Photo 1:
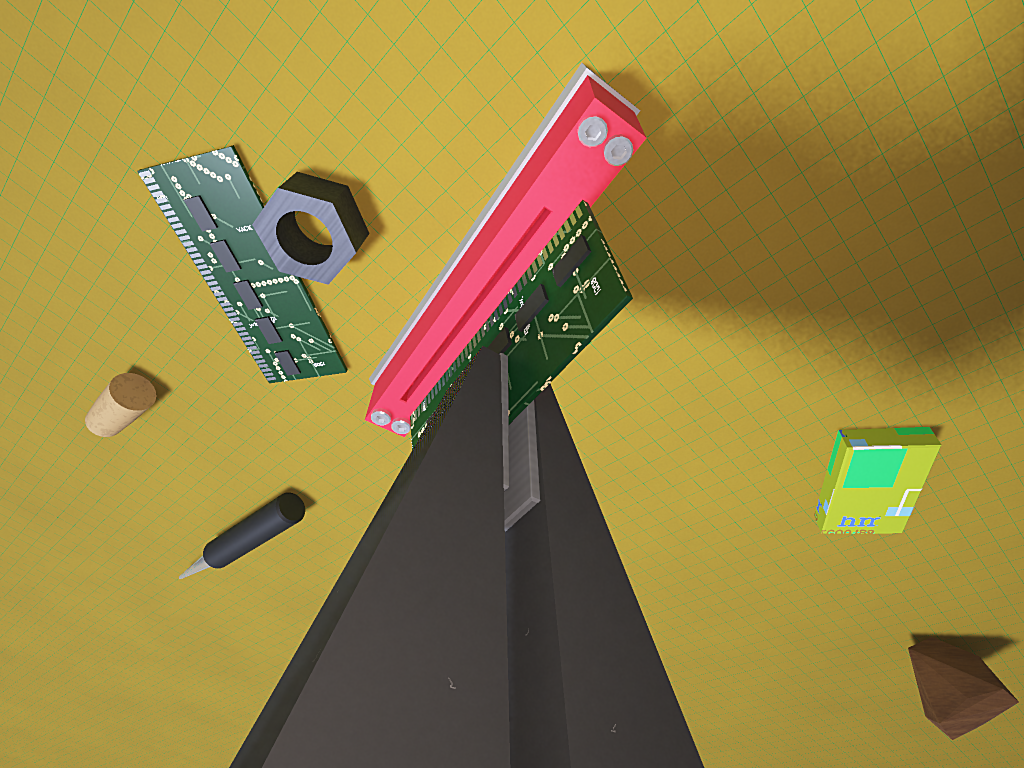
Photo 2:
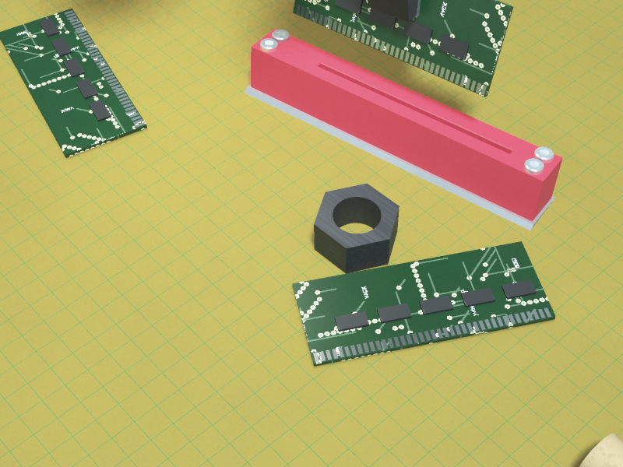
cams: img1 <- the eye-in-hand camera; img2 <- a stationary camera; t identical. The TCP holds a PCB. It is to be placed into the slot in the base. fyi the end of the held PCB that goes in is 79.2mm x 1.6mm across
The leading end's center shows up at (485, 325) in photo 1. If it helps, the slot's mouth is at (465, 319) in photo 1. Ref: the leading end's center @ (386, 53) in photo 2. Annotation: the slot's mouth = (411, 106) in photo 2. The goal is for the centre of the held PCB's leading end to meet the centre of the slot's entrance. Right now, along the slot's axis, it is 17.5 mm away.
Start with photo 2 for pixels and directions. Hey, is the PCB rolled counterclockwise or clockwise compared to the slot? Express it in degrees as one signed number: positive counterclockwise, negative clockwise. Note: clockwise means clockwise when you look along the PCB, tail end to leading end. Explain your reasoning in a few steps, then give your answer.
Across its leading end, its midline runs from (297, 14) to (481, 94)
Matched to the slot, that would run from (297, 14) to (481, 94)
So it's rolled about 0°
=> 0
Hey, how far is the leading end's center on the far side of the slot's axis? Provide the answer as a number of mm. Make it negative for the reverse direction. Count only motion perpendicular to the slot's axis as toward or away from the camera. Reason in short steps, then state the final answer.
Photo 2: leading end at (386, 53), slot at (411, 106)
Photo 1: leading end at (485, 325), slot at (465, 319)
Let g be the gap along the axis, d the offset away from photo 2's camera, and s the offset to the right in photo 2
s ≈ -11.2 mm
In photo 2 it looks 17.0 mm out along the axis: 0.79 g + 0.61 d + 0.01 s = 17.0
In photo 1 it looks 5.1 mm across the axis (right is positive): 1.0 d + 0.03 s = 5.1
Solving: g = 17.5 mm, d = 5.4 mm
=> 5.4
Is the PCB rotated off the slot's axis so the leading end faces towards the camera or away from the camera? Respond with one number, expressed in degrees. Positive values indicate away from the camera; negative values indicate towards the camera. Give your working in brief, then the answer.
Leading end at (386, 53)
10 mm back along its center line: (392, 26)
If it were straight, that would be at (389, 28)
The difference has a component of 3.2 px away from the camera
At about 1.66 px/mm, that's 3.2 / 1.66 = 1.9 mm
Its tail end leans asin(1.9 / 10) = 11° that way, so its leading end points towards the camera
=> -11
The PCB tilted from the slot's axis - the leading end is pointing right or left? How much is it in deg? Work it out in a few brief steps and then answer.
Leading end at (386, 53)
10 mm back along its center line: (392, 26)
If it were straight, that would be at (389, 28)
The difference has a component of 2.7 px right
At about 2.93 px/mm, that's 2.7 / 2.93 = 0.9 mm
Its tail end leans asin(0.9 / 10) = 5° that way, so its leading end points left
=> Left, 5°
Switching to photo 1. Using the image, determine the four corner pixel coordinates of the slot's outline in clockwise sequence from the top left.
(541, 212), (548, 216), (407, 400), (402, 397)
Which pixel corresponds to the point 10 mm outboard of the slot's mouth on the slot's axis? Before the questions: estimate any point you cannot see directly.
(463, 340)
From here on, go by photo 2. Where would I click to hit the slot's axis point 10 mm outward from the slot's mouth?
(414, 83)
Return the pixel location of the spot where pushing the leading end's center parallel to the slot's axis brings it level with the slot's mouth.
(381, 93)
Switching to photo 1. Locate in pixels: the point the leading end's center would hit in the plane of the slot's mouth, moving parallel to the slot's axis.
(488, 287)
